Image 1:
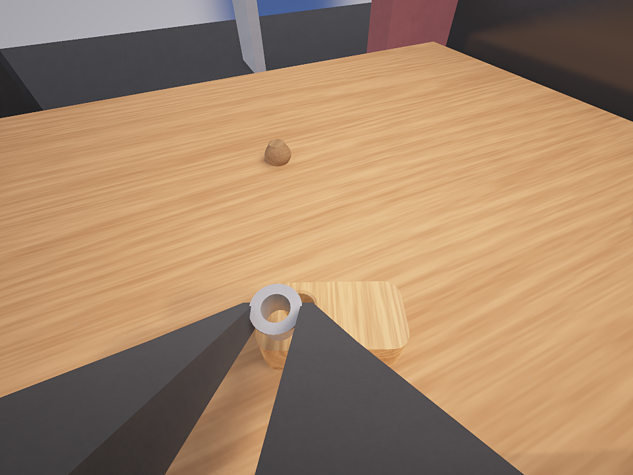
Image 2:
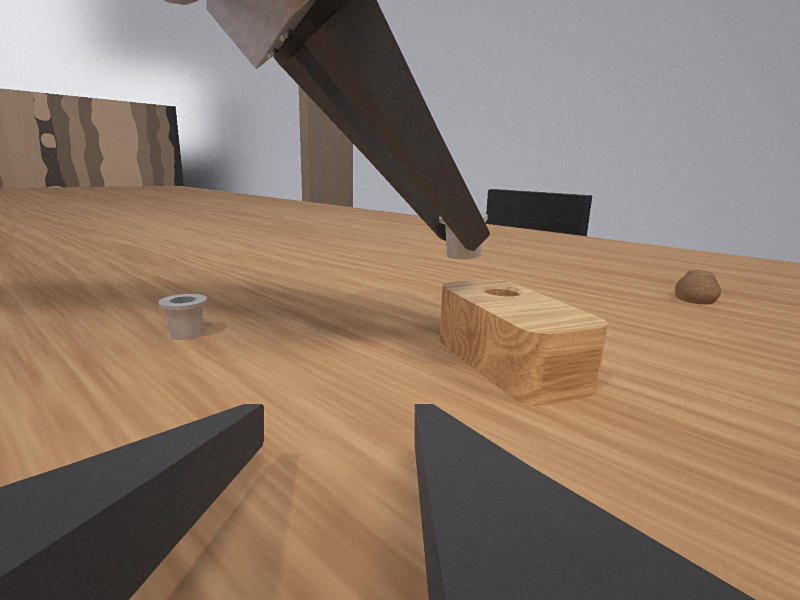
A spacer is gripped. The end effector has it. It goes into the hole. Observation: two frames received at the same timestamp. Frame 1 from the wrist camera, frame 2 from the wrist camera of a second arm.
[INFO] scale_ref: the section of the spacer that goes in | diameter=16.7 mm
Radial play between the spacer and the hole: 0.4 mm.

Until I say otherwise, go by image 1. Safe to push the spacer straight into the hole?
No. Swing the spacer's top 7° farther from the camera, pivoting on its leading end. Shift the spacer 11.4 mm right and 16.4 mm farther from the camera. Then slide it straight in.
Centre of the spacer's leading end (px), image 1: (280, 322)
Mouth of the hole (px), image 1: (299, 305)
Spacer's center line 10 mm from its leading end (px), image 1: (277, 315)
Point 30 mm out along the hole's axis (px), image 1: (295, 275)
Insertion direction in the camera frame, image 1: [0.02, 0.67, 0.75]
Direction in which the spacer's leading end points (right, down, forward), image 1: [0.00, 0.58, 0.82]
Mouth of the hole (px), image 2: (502, 290)
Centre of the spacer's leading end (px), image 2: (463, 255)
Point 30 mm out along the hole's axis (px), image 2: (507, 229)
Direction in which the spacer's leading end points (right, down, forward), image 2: [0.07, 0.94, 0.34]
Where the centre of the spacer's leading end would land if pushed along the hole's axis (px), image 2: (461, 289)
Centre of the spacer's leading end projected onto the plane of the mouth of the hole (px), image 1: (283, 337)
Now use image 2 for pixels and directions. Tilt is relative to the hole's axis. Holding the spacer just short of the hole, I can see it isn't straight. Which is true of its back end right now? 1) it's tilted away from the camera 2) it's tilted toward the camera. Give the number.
2
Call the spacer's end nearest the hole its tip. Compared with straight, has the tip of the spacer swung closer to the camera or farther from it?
farther
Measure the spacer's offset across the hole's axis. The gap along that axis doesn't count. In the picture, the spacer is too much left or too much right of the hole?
Too much left
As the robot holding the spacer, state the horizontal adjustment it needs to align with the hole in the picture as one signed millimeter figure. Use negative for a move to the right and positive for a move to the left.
-19.6 mm
